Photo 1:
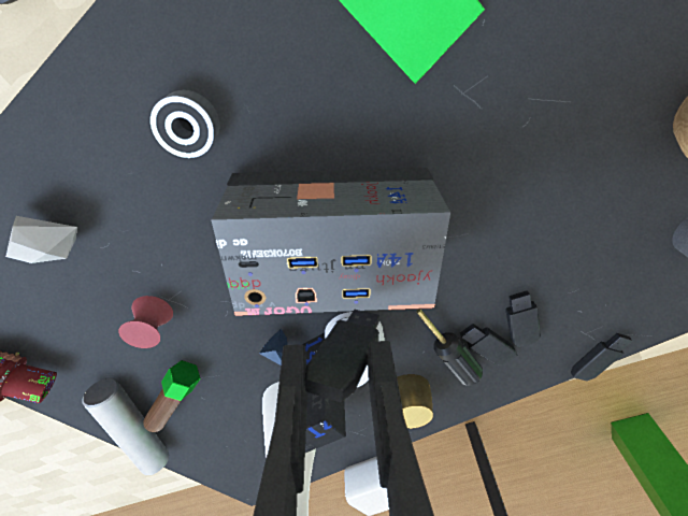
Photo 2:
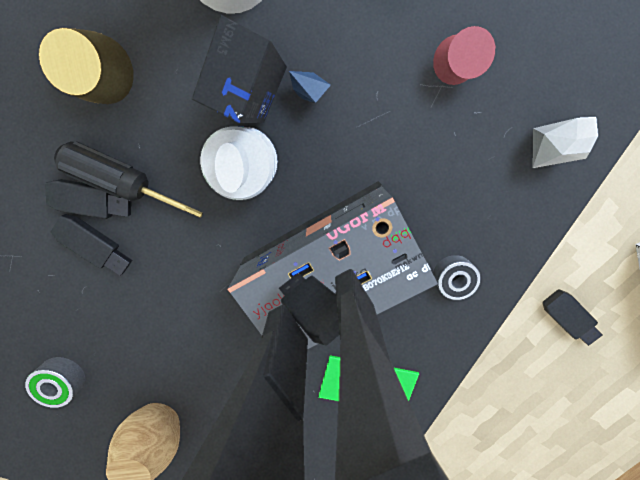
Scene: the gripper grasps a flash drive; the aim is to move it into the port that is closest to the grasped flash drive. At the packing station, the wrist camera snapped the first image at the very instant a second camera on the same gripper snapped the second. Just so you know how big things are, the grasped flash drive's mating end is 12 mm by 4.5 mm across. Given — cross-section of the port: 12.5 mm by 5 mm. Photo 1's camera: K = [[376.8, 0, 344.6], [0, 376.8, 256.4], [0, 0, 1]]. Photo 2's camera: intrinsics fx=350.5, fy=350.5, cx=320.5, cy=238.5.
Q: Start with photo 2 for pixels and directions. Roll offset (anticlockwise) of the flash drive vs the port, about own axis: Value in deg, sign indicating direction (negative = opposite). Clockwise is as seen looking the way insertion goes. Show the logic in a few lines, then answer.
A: Across its tip, its midline runs from (280, 291) to (300, 275)
Matched to the port, that would run from (280, 291) to (300, 275)
So it's rolled about 0°
So: 0
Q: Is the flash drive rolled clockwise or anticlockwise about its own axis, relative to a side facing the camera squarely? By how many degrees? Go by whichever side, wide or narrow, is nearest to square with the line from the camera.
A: Clockwise, 9°
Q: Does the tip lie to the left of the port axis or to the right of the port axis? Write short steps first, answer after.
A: Tip at (290, 283), port at (300, 272)
Gap along the axis ≈ 13.0 mm
Pushed straight in, it lands at (292, 272)
Its miss has a component of 8.1 px to the left
Scale that way ≈ 1.92 px/mm
Offset = 8.1 / 1.92 = 4.2 mm
So: Left
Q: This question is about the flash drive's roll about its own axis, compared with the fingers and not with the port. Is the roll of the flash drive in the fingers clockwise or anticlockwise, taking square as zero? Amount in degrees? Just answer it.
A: Clockwise, 2°
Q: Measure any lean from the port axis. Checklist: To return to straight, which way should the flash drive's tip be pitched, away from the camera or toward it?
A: The tip should be pitched 8° toward the camera.
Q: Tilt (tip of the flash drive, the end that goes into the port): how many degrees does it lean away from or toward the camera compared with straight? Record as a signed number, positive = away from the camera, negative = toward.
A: 8°
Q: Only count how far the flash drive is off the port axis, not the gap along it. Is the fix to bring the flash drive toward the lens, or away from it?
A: Toward the lens, 0.9 mm.
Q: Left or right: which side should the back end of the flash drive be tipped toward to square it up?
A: Left
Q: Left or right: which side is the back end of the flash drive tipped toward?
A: Right
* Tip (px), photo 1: (366, 315)
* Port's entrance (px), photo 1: (356, 293)
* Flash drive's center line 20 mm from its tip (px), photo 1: (351, 342)
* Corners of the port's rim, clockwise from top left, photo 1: (342, 290), (369, 289), (369, 296), (343, 297)
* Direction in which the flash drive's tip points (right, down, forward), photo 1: [0.36, -0.40, 0.84]
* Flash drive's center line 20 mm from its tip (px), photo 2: (306, 299)
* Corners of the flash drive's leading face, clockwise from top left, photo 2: (278, 287), (298, 272), (302, 279), (283, 294)
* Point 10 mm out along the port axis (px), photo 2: (299, 280)
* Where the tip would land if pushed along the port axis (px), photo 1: (364, 296)
